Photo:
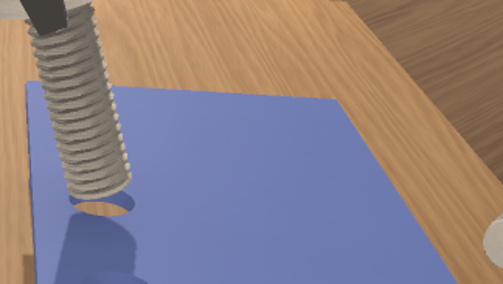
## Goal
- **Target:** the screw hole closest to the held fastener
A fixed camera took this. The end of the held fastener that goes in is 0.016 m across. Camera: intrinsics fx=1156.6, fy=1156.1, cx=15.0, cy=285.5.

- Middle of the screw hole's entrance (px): (101, 200)
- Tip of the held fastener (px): (100, 185)
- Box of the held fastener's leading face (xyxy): [70, 172, 130, 199]
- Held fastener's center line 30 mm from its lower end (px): (72, 67)
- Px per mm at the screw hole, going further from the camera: 1.8
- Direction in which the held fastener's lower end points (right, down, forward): [0.25, 0.85, 0.46]
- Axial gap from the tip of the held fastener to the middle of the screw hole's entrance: 6 mm
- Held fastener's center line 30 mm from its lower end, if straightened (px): (114, 65)
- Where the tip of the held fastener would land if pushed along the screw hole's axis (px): (97, 208)
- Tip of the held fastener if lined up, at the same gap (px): (104, 178)

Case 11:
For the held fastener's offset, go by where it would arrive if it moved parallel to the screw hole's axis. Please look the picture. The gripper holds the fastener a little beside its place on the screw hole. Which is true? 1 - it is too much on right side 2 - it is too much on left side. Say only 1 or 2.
2

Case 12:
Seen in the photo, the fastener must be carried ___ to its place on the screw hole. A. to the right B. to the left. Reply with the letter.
A

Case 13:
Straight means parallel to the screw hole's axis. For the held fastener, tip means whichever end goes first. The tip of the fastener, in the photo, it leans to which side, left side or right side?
right

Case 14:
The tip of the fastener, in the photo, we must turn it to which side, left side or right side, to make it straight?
left

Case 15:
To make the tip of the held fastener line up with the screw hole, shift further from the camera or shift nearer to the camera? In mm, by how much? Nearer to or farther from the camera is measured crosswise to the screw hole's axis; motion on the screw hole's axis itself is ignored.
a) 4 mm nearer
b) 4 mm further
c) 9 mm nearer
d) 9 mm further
b

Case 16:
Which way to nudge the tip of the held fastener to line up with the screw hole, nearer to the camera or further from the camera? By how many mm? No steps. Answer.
Further, 4 mm
